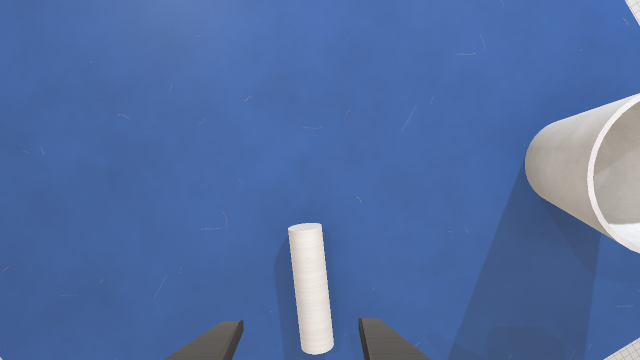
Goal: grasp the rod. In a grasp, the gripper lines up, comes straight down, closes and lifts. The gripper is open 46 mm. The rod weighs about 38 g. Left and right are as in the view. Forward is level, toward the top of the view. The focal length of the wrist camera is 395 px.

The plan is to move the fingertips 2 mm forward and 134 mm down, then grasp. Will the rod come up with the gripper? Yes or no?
Yes

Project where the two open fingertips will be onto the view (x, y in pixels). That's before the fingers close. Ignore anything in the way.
(279, 236) and (341, 235)

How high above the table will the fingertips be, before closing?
7 mm

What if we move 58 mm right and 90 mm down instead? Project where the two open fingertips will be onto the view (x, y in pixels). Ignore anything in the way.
(363, 257) and (437, 256)

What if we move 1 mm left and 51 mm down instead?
(261, 279) and (347, 277)
